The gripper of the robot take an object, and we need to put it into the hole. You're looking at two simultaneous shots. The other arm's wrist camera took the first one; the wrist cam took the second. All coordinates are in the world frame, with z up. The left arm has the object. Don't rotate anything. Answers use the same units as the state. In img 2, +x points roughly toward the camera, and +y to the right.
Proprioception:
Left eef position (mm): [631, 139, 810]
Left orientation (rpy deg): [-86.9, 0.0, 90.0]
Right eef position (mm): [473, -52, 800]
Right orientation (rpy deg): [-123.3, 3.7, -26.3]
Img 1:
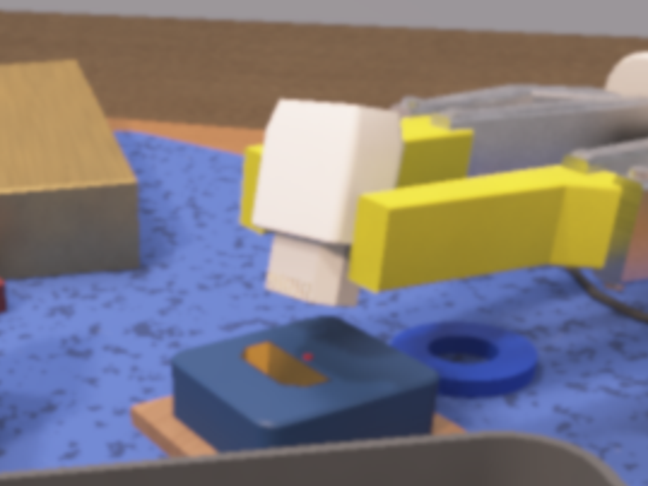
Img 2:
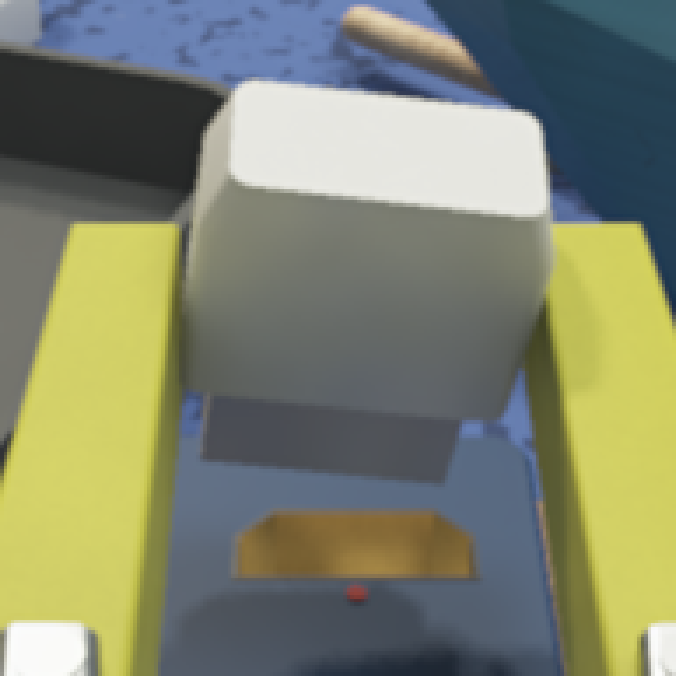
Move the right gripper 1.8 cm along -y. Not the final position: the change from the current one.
[0, -18, 0]

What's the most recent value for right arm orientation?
[-123.3, 3.7, -26.3]

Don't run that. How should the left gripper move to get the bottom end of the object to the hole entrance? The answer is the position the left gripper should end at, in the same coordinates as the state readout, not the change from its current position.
[627, 142, 793]
